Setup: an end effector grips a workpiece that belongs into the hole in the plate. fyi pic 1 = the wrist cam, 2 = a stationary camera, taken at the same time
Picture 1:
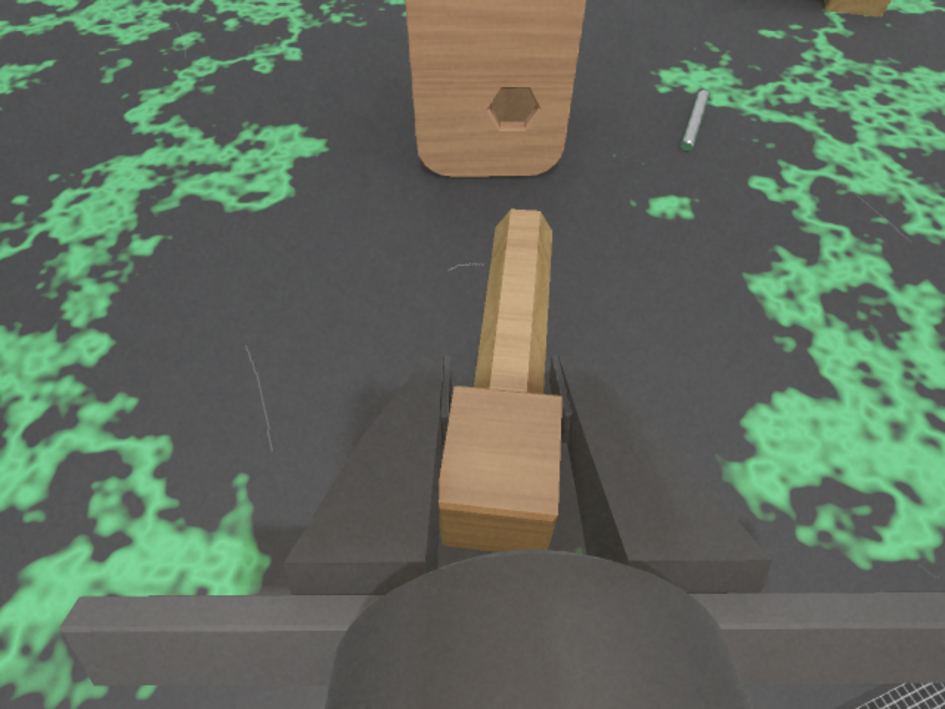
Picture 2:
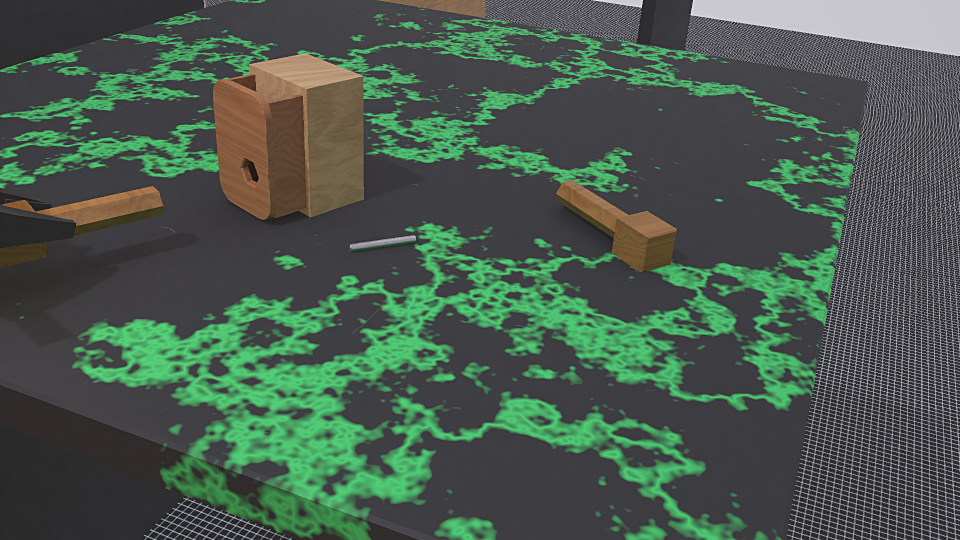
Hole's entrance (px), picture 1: [513, 110]
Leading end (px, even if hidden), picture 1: [524, 227]
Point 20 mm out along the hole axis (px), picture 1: [516, 142]
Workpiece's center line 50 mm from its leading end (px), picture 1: [511, 355]
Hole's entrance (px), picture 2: [249, 172]
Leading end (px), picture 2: [158, 200]
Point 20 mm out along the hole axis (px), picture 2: [222, 180]
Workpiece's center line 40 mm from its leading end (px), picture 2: [89, 215]
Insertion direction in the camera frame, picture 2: [0.69, -0.31, 0.65]
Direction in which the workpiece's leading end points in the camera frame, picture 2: [0.78, -0.27, 0.57]
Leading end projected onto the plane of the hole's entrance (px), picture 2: [249, 174]
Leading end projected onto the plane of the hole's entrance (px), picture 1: [513, 112]
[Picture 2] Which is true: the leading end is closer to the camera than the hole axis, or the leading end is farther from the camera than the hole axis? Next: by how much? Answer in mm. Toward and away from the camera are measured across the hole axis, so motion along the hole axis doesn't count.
0 mm
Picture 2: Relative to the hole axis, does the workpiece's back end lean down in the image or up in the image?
Up
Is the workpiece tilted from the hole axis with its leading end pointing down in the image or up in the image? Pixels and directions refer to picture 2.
Down
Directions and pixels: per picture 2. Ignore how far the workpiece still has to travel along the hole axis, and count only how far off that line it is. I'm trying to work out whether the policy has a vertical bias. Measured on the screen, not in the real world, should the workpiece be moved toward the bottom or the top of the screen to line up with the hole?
Top
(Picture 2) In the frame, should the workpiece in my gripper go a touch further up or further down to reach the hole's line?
up
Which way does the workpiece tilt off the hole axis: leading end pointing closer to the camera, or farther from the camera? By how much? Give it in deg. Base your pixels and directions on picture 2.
Closer, 7 deg
